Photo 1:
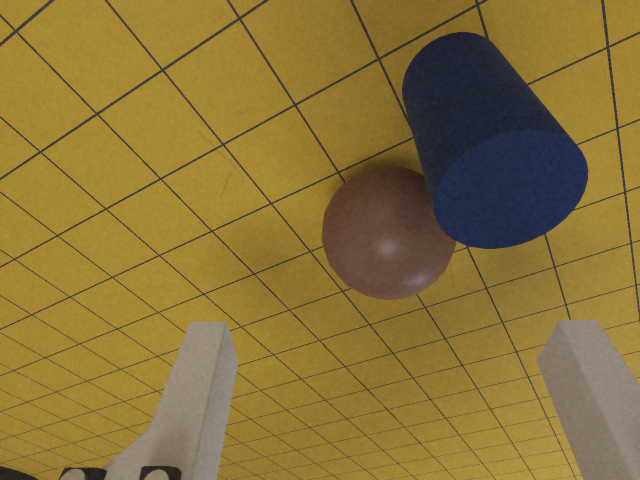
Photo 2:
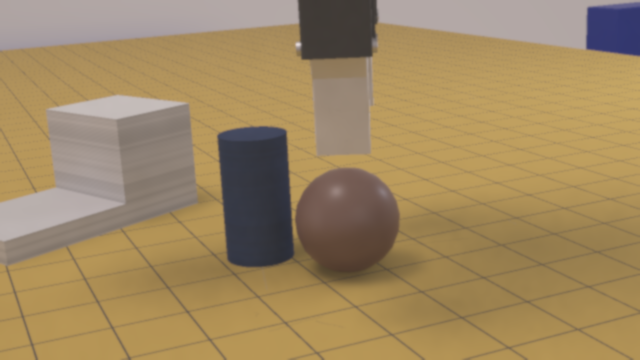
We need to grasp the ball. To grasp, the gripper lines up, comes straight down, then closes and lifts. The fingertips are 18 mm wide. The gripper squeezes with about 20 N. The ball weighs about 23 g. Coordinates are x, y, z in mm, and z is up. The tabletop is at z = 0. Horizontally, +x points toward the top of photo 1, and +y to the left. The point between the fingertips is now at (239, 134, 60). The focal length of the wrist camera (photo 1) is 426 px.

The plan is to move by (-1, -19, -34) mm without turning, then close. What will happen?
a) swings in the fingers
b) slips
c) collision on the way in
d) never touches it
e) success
e
